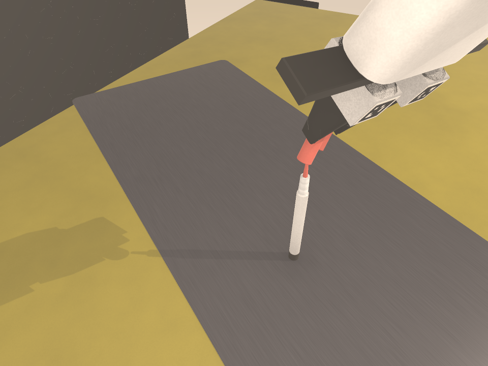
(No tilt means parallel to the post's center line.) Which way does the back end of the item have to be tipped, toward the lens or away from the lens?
Toward the lens
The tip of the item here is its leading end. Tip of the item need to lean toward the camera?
No
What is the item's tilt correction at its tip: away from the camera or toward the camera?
The tip needs 22° away from the camera.
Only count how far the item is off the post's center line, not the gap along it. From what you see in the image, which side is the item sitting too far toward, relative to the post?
The left
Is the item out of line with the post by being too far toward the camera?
Yes
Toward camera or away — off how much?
2 mm toward the camera.
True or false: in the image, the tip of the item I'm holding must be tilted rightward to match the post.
True
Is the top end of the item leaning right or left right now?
Right
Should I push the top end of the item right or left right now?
Left
